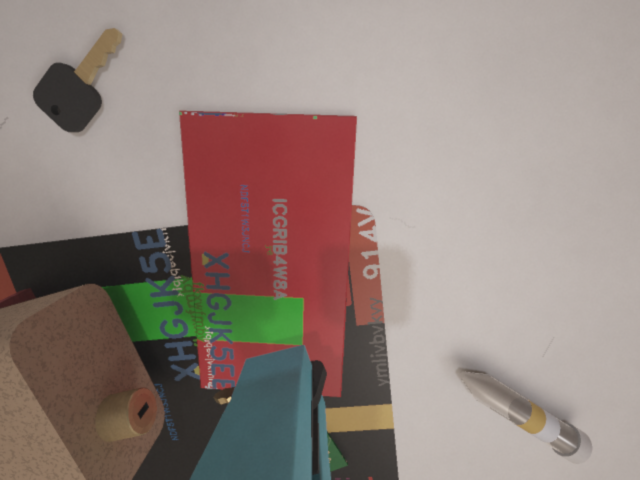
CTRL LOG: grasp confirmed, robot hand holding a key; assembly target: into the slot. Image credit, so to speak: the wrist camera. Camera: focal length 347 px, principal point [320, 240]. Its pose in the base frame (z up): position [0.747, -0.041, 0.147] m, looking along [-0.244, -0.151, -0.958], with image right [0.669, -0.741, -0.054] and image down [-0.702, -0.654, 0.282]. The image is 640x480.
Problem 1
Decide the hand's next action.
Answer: Swing the key's rear end 3.6° up in the image and 11.1° farther from the camera, pivoting on its tip. Turn it 3.5° clockwise, as seen from its rear end. Move the key 1 mm up in the image and 4 mm closer to the camera. Then guide it straight in.
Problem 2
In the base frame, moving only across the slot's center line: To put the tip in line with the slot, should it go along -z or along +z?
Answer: +z
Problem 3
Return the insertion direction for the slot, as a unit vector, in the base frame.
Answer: [-0.86, 0.52, 0.00]
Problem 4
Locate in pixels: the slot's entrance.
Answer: [143, 410]
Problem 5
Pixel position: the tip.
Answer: [216, 397]
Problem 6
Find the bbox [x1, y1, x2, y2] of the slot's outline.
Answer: [137, 401, 149, 419]
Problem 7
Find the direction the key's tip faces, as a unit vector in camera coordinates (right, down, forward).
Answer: [-0.91, 0.26, 0.33]
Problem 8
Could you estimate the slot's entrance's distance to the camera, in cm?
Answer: 16.7 cm
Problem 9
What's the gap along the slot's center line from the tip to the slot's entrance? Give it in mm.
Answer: 29 mm
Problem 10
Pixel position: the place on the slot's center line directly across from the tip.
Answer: [210, 395]
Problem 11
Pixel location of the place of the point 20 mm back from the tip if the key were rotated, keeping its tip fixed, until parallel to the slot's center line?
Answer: [263, 387]
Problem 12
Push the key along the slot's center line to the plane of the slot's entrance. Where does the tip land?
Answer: [150, 412]
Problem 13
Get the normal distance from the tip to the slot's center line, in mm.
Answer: 4
